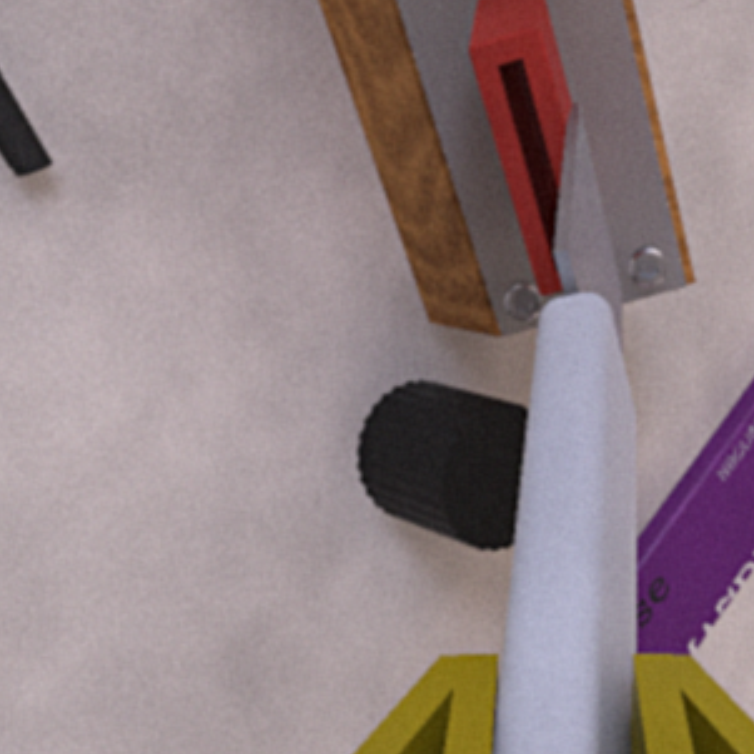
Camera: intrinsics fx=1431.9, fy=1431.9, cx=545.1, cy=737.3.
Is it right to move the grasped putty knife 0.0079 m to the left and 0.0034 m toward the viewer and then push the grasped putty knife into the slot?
Not yet. Tilt the grasped putty knife's back end 3° to the right and 4° toward the viewer, pivoting on its tip. Then make that move, and slide it straight in.
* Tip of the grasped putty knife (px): [597, 196]
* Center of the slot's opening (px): [539, 169]
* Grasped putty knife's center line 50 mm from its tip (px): [588, 368]
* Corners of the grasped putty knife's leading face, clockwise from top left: [572, 102], [578, 101], [619, 282], [614, 283]
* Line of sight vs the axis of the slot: 16°
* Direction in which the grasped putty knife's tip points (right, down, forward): [0.05, -0.67, 0.74]
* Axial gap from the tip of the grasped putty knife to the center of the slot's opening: 0.0023 m
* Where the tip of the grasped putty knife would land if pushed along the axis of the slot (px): [596, 191]
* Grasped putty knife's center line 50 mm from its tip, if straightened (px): [609, 337]
